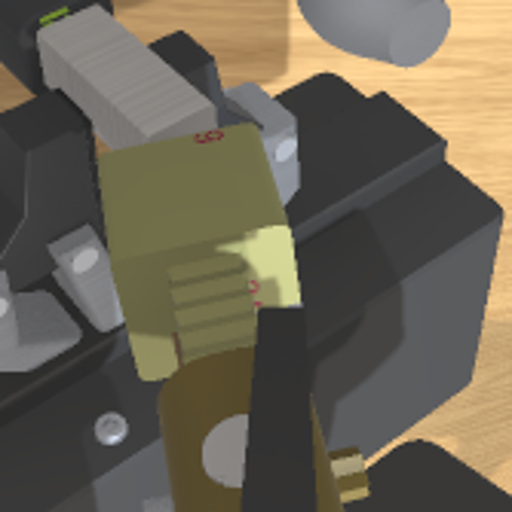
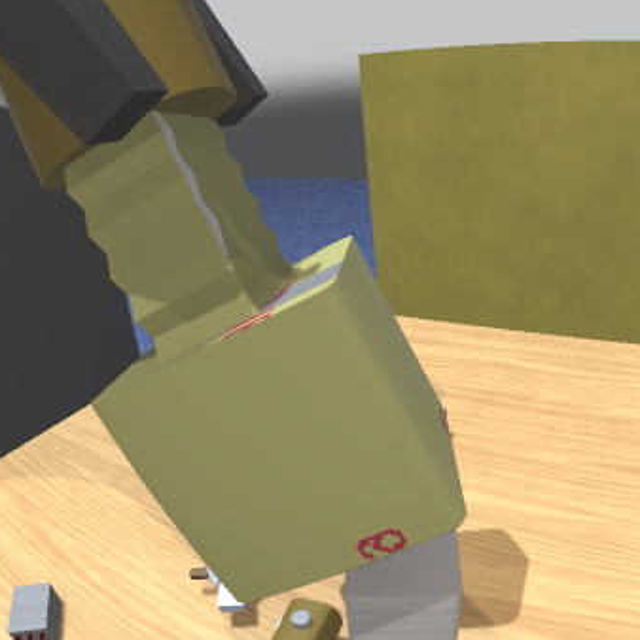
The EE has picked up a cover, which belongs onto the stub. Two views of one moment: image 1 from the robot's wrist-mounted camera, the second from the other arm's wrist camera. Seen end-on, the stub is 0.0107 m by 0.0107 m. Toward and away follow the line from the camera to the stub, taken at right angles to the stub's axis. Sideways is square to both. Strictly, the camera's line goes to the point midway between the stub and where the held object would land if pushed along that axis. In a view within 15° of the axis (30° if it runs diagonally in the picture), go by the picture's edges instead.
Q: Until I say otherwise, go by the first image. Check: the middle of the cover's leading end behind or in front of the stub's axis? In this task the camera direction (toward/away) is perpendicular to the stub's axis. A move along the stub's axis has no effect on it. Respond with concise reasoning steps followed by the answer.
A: The first image: leading end at [189, 197], stub at [184, 149]
The second image: leading end at [351, 500], stub at [403, 555]
Let g be the gap along the axis, d the offset away from the first image's camera, and s the offset downward in the first image
s ≈ 4.1 mm
In the first image it looks 4.6 mm out along the axis: 0.78 g + 0.62 d - 0.01 s = 4.6
In the second image it looks 4.9 mm out along the axis: 0.68 g - 0.64 d - 0.34 s = 4.9
Solving: g = 7.5 mm, d = -1.9 mm
Final answer: in front

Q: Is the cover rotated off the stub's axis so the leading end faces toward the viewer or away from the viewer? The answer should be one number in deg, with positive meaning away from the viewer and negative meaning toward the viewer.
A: 18

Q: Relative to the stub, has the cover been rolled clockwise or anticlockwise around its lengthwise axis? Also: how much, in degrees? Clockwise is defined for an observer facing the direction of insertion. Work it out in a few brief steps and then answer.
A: Across its leading end, its midline runs from [110, 214] to [266, 180]
Matched to the stub, that would run from [109, 210] to [266, 183]
So it's rolled about 3° anticlockwise
Final answer: anticlockwise, 3 degrees

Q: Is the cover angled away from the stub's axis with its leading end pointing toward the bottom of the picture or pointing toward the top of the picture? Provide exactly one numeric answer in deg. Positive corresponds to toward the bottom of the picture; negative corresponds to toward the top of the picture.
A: -21

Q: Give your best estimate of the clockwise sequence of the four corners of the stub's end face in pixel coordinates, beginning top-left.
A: [147, 137], [215, 102], [219, 160], [154, 195]

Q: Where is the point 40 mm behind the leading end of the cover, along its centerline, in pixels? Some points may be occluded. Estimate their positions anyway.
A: [243, 447]

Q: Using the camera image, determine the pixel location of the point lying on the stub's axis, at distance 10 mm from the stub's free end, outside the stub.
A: [229, 190]

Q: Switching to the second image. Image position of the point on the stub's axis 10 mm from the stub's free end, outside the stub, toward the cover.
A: [403, 477]

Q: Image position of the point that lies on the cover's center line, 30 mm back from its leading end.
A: [171, 195]

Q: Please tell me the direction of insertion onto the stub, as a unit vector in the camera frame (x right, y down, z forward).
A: [0.00, 0.96, 0.30]

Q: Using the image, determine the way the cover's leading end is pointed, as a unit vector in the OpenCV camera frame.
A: [0.45, 0.88, 0.18]

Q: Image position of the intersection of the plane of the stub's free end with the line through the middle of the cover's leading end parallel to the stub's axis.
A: [355, 556]

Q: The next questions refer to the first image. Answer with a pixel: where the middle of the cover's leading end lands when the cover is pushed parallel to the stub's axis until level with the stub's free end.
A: [156, 165]
